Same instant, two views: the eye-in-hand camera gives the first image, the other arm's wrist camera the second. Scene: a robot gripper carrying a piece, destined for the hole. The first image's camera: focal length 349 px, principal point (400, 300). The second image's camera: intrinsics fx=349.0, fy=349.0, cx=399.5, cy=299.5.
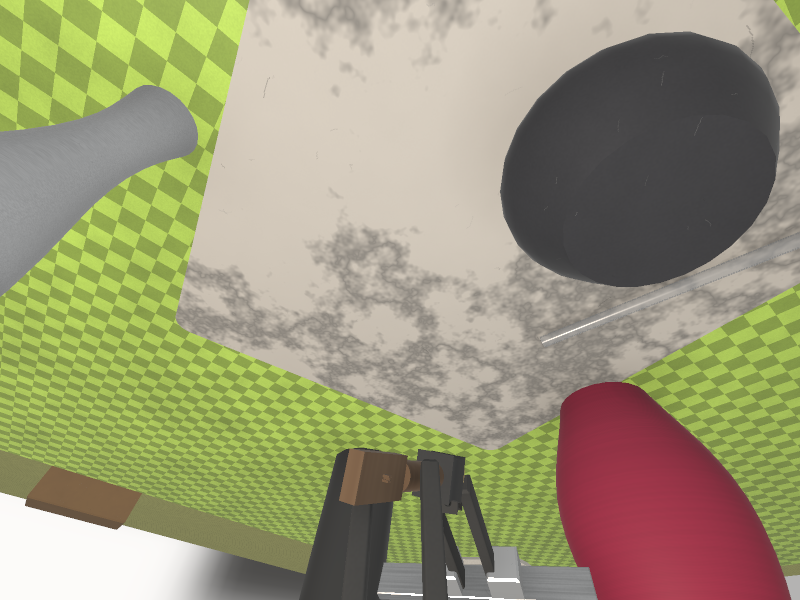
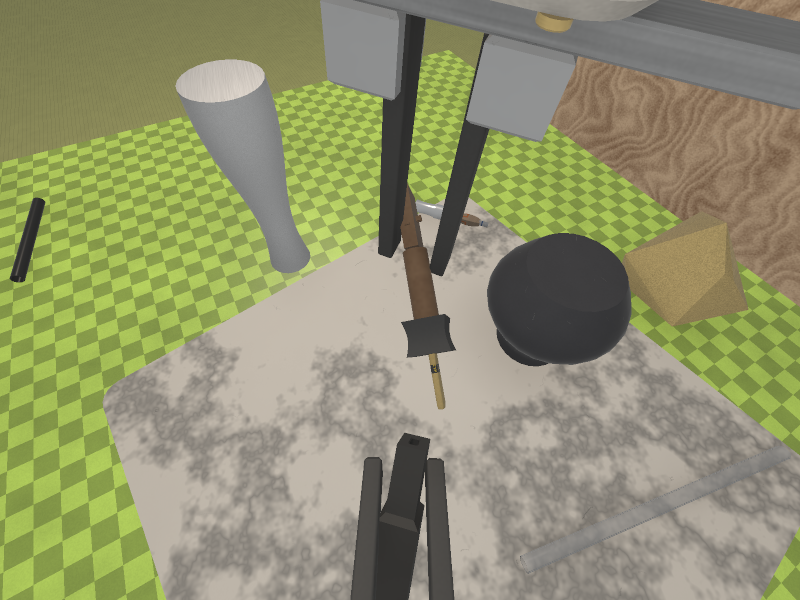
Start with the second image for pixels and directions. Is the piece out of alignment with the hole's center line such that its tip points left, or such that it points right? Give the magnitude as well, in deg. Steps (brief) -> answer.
Tip at (442, 408)
50 mm back along its center line: (415, 254)
If it were straight, that would be at (468, 251)
The difference has a component of 52.1 px left
At about 3.06 px/mm, that's 52.1 / 3.06 = 17.0 mm
Its back end leans asin(17.0 / 50) = 20° that way, so its tip points right
Final answer: right, 20°
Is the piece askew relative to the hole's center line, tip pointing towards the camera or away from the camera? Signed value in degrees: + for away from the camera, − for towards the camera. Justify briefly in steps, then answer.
If it were straight, the piece would be seen about 79° from end-on
It's seen about 82° from end-on
Its back end leans 82 - 79 = 3° away from the camera, so its tip points towards the camera
Final answer: -3
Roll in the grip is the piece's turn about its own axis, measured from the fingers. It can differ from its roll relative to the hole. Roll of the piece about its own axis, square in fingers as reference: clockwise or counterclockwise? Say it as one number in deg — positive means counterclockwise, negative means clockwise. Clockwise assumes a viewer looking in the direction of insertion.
-10
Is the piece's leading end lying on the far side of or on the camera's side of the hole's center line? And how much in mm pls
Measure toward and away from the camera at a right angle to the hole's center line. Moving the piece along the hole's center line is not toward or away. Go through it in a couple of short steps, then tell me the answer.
Tip at (442, 408), hole at (414, 441)
Gap along the axis ≈ 8.8 mm
Pushed straight in, it lands at (437, 437)
Its miss has a component of 9.2 px away from the camera
Scale that way ≈ 1.01 px/mm
Offset = 9.2 / 1.01 = 9.1 mm
Final answer: far side, 9.1 mm
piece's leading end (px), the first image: (462, 475)
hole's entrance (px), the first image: (448, 497)
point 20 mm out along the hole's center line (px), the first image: (445, 505)
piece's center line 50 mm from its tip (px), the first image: (399, 475)
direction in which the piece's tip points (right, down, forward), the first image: [0.50, 0.39, 0.77]
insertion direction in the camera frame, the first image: [0.18, 0.37, 0.91]
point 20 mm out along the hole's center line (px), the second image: (426, 371)
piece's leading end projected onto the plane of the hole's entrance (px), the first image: (462, 473)
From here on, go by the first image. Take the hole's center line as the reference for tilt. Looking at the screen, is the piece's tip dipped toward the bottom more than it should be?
Yes
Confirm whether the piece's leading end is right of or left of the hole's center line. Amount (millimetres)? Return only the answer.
right, 6.7 mm
